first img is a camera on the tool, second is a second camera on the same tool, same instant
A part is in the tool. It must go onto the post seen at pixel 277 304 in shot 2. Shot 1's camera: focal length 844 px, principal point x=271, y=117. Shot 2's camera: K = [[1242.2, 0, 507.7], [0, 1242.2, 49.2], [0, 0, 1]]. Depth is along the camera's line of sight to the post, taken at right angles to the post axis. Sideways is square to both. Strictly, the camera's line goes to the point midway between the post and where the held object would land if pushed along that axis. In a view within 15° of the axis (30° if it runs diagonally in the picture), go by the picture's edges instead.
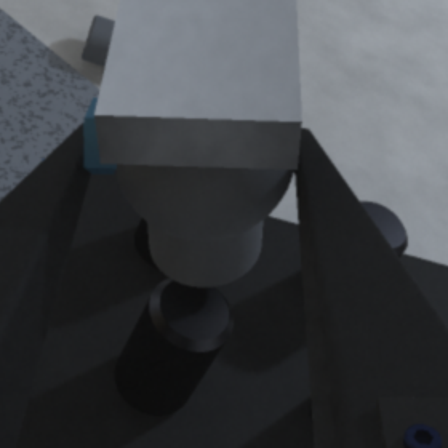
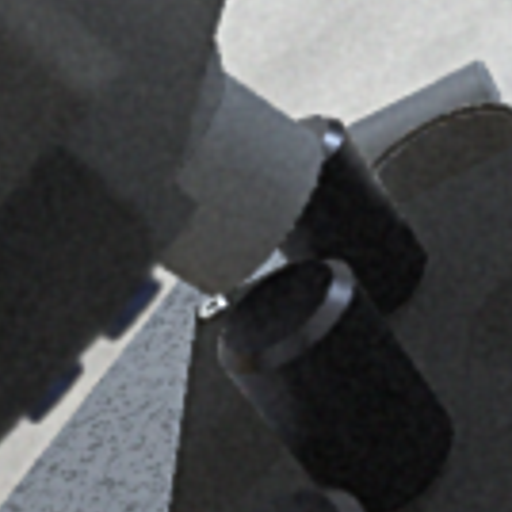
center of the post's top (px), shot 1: x=194, y=307
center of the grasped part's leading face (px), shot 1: x=205, y=241
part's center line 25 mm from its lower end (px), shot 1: x=205, y=176
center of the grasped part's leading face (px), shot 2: x=261, y=213
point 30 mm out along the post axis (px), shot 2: x=162, y=146
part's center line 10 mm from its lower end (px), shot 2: x=209, y=179
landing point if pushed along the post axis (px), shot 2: x=280, y=240
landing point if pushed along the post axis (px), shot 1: x=198, y=255
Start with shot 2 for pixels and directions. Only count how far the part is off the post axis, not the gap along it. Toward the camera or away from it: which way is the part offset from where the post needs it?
Away
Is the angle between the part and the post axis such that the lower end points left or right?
right
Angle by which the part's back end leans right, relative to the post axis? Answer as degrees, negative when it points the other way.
-19.5
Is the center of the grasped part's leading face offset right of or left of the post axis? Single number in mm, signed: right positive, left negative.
6
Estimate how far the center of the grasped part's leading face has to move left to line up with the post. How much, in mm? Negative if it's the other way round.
6
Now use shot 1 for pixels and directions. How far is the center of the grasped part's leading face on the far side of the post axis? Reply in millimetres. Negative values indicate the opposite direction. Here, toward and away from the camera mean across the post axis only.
16
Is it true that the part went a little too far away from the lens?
Yes
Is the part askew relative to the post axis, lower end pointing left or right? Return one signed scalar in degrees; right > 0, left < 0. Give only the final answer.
17.9
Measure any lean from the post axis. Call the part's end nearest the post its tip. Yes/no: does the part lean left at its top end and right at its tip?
yes
